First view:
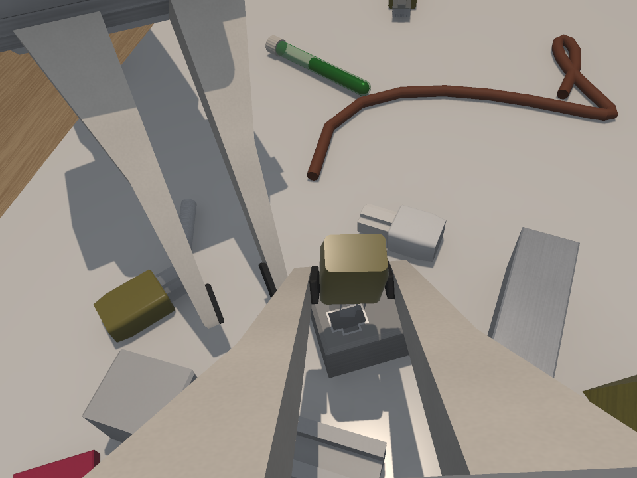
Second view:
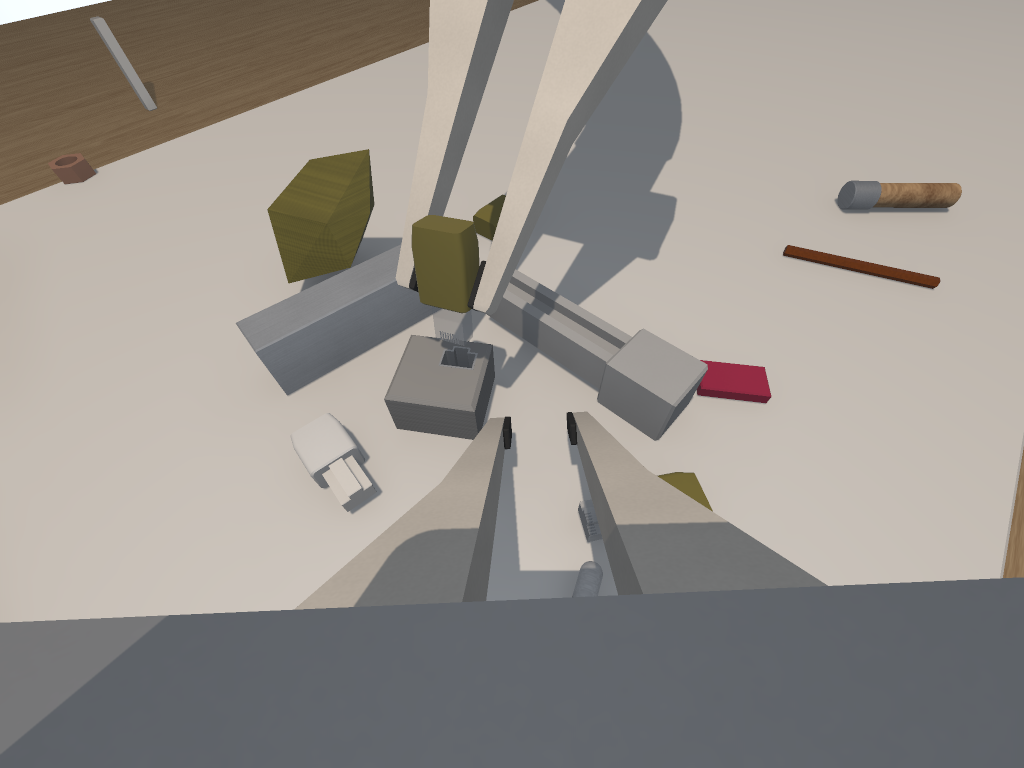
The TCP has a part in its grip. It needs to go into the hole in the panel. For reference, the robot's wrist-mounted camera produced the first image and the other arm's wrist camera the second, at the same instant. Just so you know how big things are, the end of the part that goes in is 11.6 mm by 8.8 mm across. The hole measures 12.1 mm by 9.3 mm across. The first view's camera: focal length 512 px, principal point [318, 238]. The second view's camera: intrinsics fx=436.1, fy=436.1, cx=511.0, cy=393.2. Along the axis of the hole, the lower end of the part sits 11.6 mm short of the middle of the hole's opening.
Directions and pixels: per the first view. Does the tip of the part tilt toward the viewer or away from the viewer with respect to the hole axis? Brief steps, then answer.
If it were straight, the part would be seen about 30° from end-on
It's seen about 19° from end-on
Its top leans 30 - 19 = 11° toward the viewer, so its tip points away from the viewer
Final answer: away
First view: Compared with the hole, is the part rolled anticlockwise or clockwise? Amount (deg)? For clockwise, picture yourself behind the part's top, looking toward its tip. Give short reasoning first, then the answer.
Across its tip, its midline runs from [329, 301] to [363, 300]
Matched to the hole, that would run from [329, 305] to [362, 296]
So it's rolled about 14° clockwise
Final answer: clockwise, 14°
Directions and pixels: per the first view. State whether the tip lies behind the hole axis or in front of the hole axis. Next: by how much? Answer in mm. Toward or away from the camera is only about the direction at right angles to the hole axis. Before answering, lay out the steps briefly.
The first view: tip at [346, 301], hole at [347, 317]
The second view: tip at [454, 338], hole at [458, 359]
Let g be the gap along the axis, d the offset away from the first view's camera, and s the offset to the right in the first view
s ≈ 0.1 mm
In the first view it looks 5.4 mm out along the axis: 0.48 g + 0.88 d = 5.4
In the second view it looks 7.7 mm out along the axis: 0.66 g - 0.61 d + 0.44 s = 7.7
Solving: g = 11.5 mm, d = -0.1 mm
Final answer: in front, 0.1 mm
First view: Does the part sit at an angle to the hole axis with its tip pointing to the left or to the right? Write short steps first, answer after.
Tip at [346, 301]
30 mm back along its center line: [352, 267]
If it were straight, that would be at [343, 248]
The difference has a component of 8.1 px to the right
At about 3.49 px/mm, that's 8.1 / 3.49 = 2.3 mm
Its top leans asin(2.3 / 30) = 4° that way, so its tip points to the left
Final answer: left
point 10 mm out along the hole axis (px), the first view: [346, 303]
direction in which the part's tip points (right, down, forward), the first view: [-0.01, 0.42, 0.91]
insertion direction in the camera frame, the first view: [0.07, 0.60, 0.79]
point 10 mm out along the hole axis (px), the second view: [455, 341]
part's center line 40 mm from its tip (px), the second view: [443, 226]
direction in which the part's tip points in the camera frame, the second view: [0.00, 0.75, 0.66]
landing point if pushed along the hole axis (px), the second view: [458, 359]
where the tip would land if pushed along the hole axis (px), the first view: [347, 317]
